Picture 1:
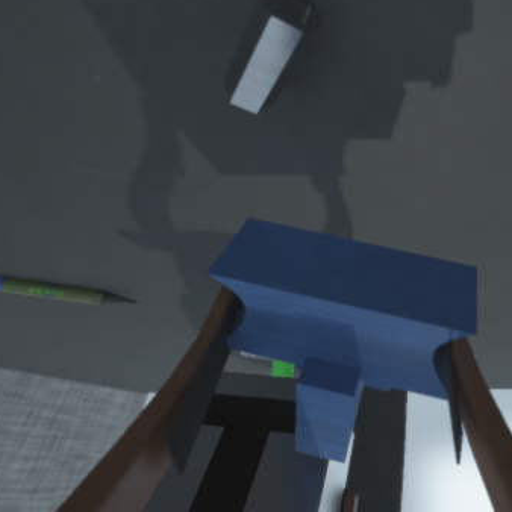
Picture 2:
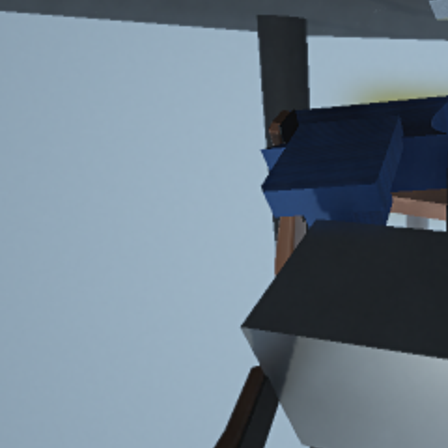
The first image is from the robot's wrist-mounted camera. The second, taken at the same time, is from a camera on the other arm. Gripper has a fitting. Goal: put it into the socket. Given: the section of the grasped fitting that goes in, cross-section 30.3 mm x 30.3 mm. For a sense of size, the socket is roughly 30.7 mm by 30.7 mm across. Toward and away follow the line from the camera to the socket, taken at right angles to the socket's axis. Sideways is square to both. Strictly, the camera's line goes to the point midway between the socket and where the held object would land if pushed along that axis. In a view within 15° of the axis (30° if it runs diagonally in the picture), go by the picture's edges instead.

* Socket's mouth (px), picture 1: (237, 454)
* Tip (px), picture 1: (336, 401)
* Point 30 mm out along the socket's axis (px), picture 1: (209, 393)
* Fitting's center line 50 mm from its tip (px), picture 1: (349, 283)
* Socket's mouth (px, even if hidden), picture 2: (427, 293)
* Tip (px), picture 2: (334, 232)
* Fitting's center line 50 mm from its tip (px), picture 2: (373, 135)
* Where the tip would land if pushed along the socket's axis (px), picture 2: (327, 243)
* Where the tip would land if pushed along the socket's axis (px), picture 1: (337, 409)
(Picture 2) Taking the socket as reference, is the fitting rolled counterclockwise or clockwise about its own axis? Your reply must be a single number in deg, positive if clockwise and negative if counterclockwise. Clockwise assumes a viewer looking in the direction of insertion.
4
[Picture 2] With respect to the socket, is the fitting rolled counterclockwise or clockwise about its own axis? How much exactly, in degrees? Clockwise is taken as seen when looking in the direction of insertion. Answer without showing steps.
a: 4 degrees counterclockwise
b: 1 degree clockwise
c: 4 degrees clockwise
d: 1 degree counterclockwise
c
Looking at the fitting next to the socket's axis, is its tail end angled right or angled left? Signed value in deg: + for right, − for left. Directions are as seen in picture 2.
-8
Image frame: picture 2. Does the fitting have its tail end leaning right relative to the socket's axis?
No
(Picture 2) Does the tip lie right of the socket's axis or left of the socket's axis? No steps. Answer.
Left
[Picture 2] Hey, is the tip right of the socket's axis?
No
